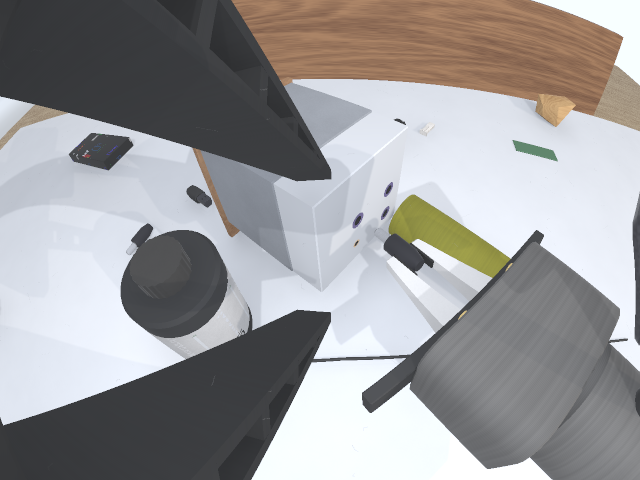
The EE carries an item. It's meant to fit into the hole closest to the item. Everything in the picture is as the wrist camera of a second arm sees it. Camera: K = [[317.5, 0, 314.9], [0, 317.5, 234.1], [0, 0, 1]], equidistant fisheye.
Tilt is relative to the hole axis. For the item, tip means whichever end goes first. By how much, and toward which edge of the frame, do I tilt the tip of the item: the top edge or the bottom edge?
7° toward the bottom edge

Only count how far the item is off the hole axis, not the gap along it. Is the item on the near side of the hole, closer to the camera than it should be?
No

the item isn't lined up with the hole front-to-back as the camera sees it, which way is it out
back, away from the camera

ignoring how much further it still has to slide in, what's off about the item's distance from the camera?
it's too far

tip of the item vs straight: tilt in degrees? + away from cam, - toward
+14°
